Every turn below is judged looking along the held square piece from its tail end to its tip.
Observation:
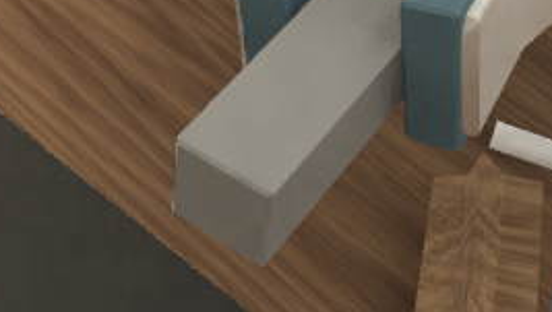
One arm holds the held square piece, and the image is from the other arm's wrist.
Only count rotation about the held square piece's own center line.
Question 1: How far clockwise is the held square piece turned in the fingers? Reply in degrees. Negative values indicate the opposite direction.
-11
